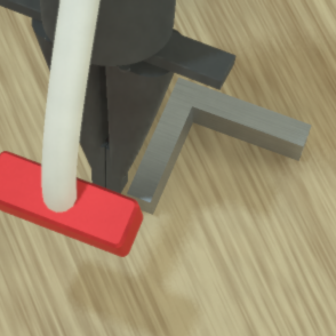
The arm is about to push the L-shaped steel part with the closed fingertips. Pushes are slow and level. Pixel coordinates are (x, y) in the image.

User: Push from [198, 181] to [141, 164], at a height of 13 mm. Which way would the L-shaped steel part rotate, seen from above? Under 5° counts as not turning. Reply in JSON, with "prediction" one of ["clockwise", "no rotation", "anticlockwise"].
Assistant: {"prediction": "clockwise"}
